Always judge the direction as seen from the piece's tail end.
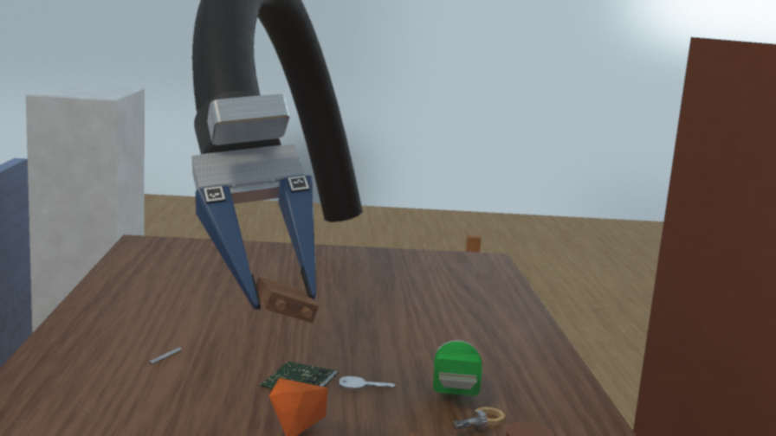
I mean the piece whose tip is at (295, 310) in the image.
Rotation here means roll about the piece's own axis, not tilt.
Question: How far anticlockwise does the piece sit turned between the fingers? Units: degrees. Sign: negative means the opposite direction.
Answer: 26
